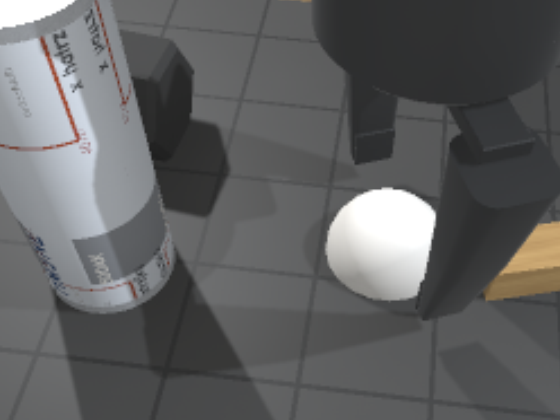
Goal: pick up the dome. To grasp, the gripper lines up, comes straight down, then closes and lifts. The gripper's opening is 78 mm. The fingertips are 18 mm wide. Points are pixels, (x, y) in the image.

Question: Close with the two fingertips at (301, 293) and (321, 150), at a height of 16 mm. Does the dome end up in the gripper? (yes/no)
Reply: no
